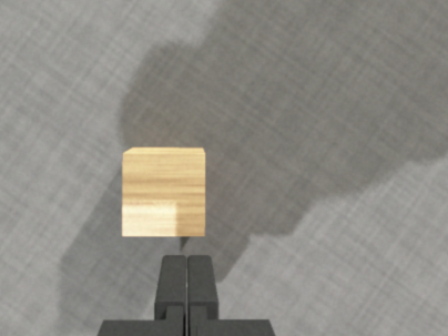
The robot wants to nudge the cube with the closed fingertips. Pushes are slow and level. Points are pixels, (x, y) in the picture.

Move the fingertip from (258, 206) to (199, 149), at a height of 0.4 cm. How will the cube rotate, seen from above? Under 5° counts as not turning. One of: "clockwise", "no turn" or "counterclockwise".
counterclockwise
